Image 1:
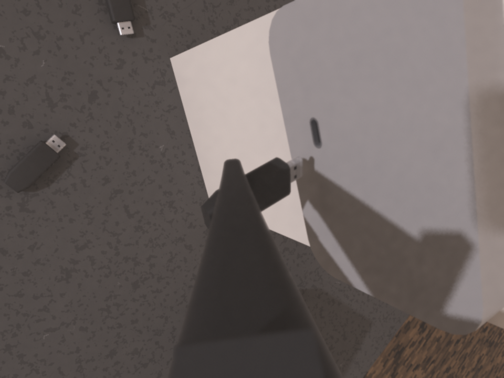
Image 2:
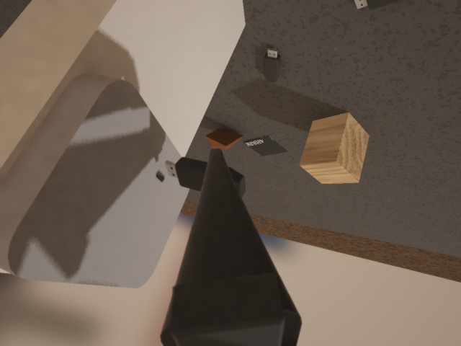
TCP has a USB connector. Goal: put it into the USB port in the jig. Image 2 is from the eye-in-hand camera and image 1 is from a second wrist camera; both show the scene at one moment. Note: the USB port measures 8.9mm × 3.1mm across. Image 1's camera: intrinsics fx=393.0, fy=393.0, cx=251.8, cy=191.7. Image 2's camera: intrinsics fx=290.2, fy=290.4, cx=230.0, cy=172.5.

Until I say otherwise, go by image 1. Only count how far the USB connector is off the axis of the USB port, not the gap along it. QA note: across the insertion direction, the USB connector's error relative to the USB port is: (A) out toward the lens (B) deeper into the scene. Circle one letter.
B

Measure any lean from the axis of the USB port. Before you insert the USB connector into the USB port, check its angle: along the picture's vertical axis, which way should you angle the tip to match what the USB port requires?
Down

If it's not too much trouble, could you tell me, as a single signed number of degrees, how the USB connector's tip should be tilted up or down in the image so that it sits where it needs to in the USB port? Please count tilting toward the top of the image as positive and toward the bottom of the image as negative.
-8°

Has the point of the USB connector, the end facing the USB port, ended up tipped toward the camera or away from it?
Toward the camera

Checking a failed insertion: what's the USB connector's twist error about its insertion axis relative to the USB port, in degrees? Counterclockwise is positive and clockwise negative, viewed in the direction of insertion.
-26°

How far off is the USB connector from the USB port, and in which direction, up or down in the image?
8.1 mm down
